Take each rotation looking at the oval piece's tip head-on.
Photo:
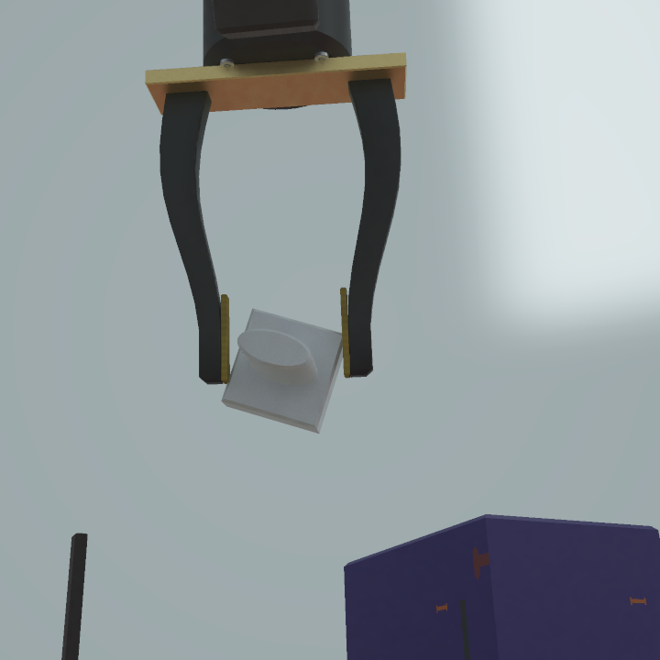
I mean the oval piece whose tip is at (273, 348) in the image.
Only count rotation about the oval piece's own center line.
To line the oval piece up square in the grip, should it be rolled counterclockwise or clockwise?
counterclockwise
